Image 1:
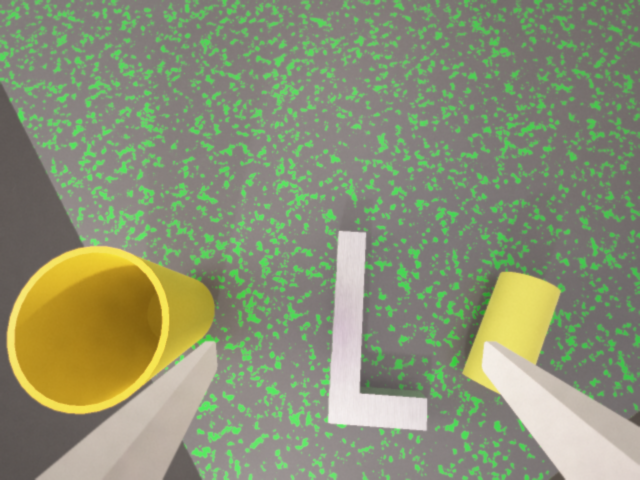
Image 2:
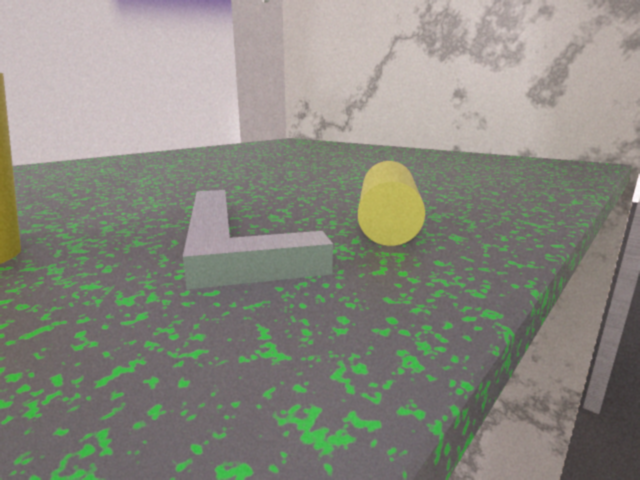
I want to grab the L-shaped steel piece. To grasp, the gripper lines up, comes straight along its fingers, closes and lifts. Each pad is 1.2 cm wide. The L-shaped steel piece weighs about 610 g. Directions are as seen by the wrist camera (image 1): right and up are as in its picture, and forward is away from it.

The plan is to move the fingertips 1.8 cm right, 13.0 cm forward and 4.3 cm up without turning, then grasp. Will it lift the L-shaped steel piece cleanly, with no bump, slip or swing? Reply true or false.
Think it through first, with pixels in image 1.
Open fingertips: (294, 240) and (418, 240)
Their height above the table: 2.1 cm
Way in: clear.
Between the pads: nothing. They close 0.1 cm short of it.
Answer: false

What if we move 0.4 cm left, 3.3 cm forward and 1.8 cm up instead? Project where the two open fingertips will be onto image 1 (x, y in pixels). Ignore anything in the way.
(231, 293) and (438, 292)

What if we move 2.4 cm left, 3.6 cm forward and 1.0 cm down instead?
(194, 347) and (396, 347)
